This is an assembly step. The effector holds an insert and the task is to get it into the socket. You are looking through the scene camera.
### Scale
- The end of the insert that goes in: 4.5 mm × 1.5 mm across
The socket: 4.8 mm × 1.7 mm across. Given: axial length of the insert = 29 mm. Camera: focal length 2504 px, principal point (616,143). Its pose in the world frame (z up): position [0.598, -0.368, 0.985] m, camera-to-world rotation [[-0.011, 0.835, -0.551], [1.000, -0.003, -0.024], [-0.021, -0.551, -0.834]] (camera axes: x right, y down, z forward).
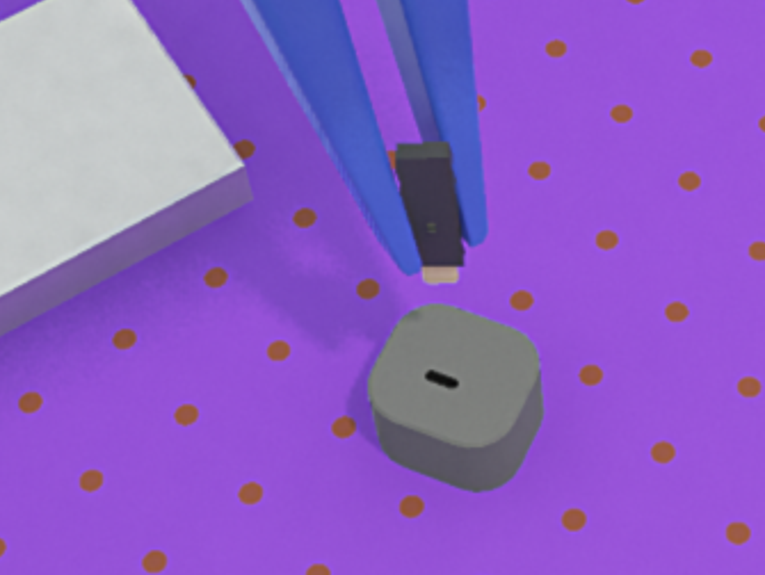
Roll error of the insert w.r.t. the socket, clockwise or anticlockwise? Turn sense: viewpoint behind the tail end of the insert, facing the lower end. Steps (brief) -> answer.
Across its lower end, its midline runs from (423,278) to (458,278)
Matched to the socket, that would run from (424,272) to (457,284)
So it's rolled about 24° anticlockwise
Answer: anticlockwise
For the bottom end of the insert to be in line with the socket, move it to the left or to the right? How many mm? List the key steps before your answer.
Lower end at (441,278), socket at (441,379)
Gap along the axis ≈ 20.1 mm
Pushed straight in, it lands at (453,356)
Its miss has a component of 15.0 px to the right
Scale that way ≈ 7.69 px/mm
Offset = 15.0 / 7.69 = 2.0 mm
Answer: 2.0 mm left
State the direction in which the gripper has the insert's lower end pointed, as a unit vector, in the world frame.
[0.01, 0.00, -1.00]
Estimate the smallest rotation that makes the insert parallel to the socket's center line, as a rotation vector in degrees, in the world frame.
[0, 1, 0]
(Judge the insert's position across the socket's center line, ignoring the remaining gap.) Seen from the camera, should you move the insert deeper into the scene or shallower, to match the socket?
Shallower
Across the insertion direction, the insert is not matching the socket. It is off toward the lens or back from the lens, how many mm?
Back from the lens, 3.1 mm.
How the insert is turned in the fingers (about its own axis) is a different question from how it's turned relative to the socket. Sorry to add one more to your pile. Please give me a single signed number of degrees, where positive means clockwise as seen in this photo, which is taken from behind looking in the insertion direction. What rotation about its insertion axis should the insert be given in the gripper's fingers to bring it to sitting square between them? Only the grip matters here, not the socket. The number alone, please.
-28
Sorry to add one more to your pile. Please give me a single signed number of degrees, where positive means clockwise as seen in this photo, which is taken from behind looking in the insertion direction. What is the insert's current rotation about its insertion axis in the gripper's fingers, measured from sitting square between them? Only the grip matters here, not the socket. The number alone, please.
28
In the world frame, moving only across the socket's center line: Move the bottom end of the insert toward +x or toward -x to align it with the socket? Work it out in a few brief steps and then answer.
Move to the right ≈ -2.0 mm, along [-0.19, 0.98, 0.00]
Move further from the camera ≈ -3.1 mm, along [-0.98, -0.19, 0.00]
x: -2.0 × -0.19 + -3.1 × -0.98 = 3.4 mm
Answer: +x
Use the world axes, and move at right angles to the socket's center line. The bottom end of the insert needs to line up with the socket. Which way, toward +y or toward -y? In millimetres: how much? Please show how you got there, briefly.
Move to the right ≈ -2.0 mm, along [-0.19, 0.98, 0.00]
Move further from the camera ≈ -3.1 mm, along [-0.98, -0.19, 0.00]
y: -2.0 × 0.98 + -3.1 × -0.19 = -1.4 mm
Answer: 1.4 mm -y
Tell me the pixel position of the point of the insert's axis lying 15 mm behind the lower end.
(431,214)
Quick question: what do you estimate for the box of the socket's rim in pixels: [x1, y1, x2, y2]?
[424, 370, 459, 389]
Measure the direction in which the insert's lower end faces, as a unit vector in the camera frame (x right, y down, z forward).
[0.02, 0.56, 0.83]
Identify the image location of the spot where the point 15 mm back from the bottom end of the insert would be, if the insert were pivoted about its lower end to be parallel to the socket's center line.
(431,215)
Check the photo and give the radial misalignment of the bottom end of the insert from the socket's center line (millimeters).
3.7
